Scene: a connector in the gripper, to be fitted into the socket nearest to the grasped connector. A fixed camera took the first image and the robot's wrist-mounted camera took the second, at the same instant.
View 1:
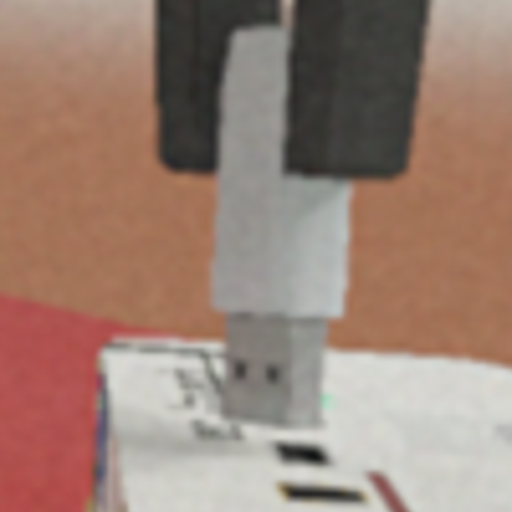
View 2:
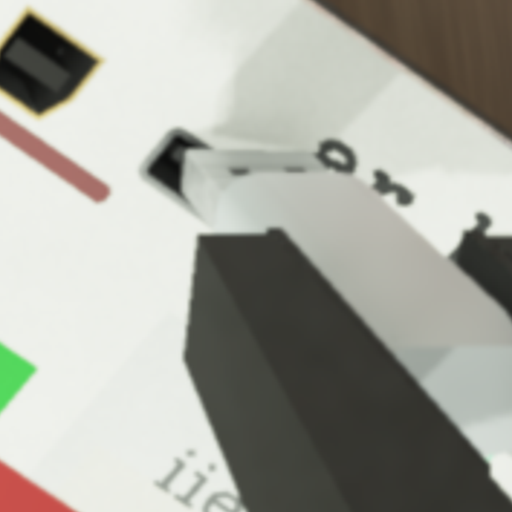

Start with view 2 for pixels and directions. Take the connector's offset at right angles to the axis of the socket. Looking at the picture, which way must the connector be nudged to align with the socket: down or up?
Down

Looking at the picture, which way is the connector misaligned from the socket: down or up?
Up

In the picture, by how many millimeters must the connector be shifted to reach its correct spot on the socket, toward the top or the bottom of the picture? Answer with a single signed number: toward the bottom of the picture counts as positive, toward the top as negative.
+2.8 mm

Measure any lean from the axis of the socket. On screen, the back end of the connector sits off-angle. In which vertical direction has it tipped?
Down

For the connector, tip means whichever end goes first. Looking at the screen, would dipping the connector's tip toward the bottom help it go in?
Yes

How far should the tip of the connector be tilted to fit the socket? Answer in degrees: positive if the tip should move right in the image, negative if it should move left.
+5°

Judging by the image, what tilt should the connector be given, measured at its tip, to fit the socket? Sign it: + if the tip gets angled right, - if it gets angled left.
5°

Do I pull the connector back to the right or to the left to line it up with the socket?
left

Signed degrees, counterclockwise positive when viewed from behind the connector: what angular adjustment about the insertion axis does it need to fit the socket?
-34
